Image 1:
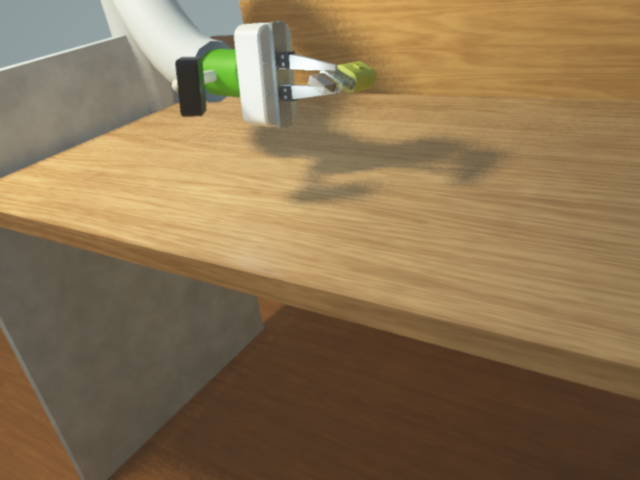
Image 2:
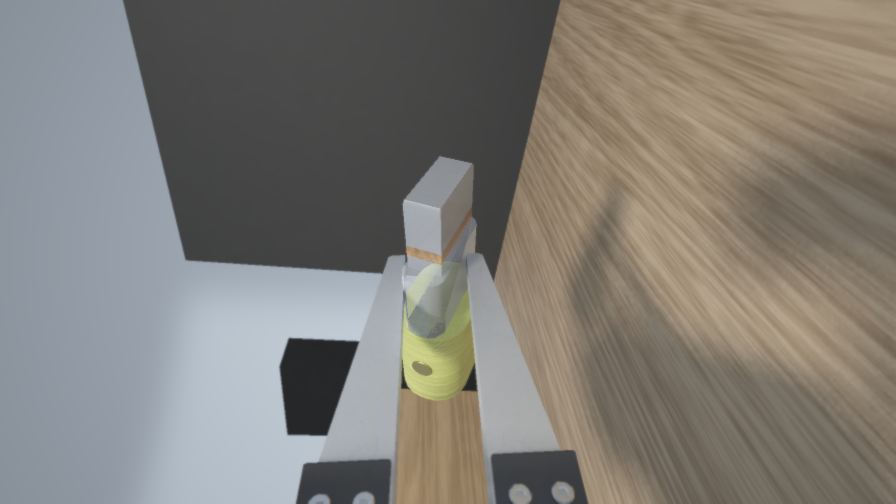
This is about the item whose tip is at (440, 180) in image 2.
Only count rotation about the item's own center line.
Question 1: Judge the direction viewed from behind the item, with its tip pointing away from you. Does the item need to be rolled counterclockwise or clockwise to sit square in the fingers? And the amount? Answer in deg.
Clockwise, 25 degrees
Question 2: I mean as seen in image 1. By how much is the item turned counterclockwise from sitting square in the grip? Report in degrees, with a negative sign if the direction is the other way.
-25
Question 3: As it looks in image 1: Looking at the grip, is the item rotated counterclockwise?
No
